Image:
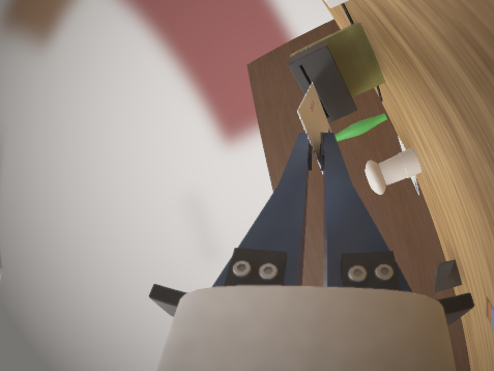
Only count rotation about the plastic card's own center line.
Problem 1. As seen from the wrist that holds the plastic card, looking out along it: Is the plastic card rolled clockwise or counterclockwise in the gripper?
Counterclockwise
